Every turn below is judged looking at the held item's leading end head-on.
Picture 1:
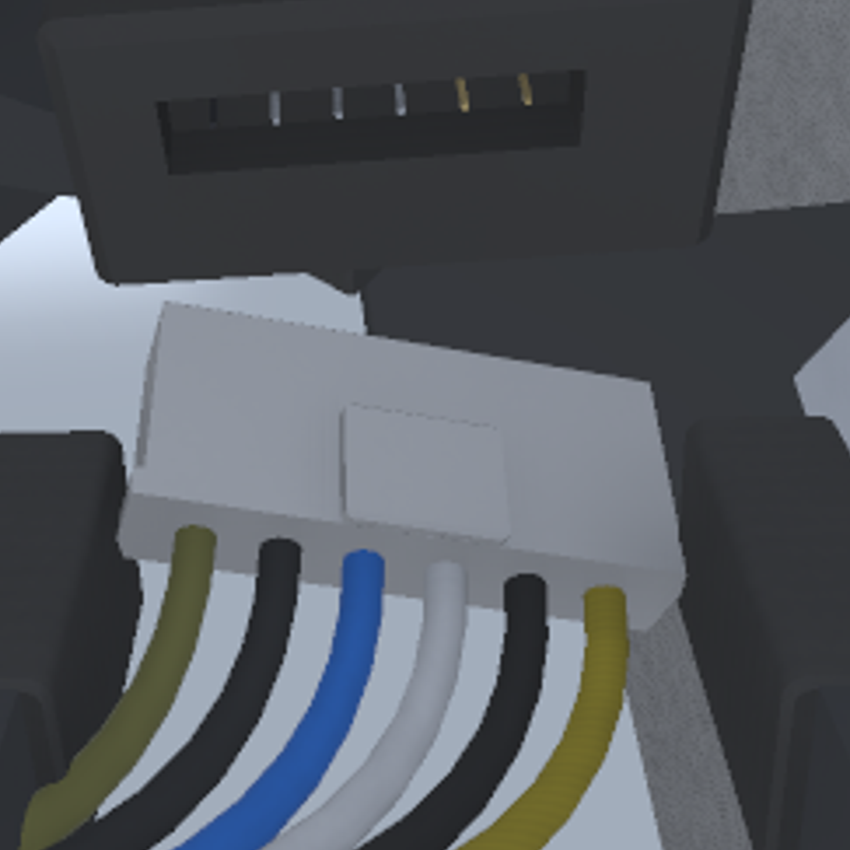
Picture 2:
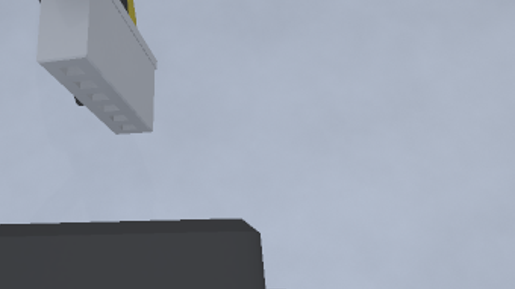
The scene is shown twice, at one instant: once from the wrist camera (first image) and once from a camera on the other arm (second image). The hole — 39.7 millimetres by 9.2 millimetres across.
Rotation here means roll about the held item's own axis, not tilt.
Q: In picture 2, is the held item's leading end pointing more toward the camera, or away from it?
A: toward
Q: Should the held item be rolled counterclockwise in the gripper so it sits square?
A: no
